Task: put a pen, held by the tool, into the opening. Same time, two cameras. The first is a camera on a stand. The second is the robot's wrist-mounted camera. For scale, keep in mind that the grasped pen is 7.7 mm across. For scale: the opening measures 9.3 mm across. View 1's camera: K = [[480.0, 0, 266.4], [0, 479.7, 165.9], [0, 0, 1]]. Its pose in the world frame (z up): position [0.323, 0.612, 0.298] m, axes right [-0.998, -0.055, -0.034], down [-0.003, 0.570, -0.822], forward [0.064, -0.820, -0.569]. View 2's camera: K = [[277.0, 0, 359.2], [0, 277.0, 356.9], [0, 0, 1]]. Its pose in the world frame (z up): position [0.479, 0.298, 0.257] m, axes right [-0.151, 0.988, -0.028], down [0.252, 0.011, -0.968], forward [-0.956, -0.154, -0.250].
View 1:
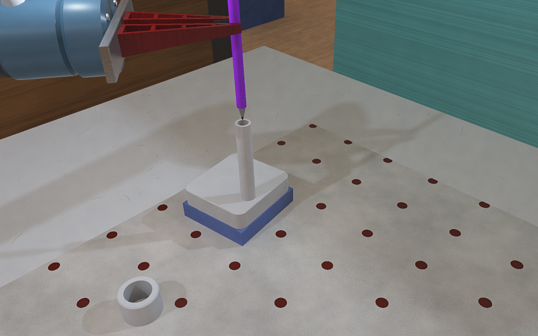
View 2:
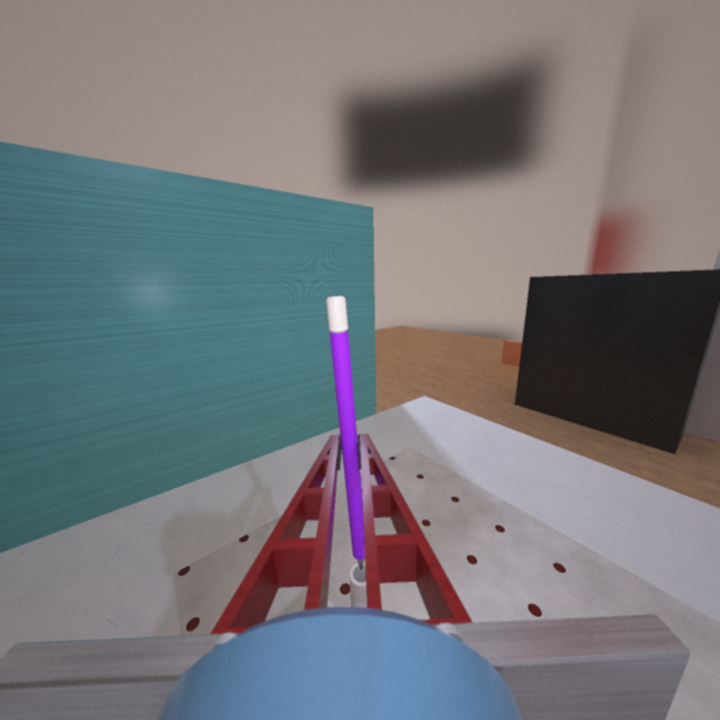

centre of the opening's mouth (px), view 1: [242, 122]
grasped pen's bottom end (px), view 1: [242, 119]
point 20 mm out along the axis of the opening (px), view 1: [241, 100]
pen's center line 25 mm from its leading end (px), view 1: [240, 90]
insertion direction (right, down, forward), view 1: [0.03, 0.82, 0.57]
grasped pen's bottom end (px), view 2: [361, 569]
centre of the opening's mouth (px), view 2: [361, 573]
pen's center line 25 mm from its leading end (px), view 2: [357, 531]
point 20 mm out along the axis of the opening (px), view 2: [360, 543]
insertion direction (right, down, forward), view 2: [0.03, 0.97, 0.25]
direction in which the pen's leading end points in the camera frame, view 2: [0.07, 0.96, 0.26]
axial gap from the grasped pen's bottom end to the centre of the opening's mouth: 3 mm
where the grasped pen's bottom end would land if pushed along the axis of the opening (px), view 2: [361, 573]
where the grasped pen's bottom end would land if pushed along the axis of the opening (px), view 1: [242, 122]
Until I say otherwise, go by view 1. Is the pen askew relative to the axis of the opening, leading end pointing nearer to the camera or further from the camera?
nearer
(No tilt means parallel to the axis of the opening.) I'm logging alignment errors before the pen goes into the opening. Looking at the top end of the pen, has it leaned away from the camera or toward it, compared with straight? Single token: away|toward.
away
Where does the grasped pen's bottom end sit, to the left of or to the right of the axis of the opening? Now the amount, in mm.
0 mm
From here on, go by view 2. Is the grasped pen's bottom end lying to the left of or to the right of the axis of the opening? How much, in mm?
0 mm
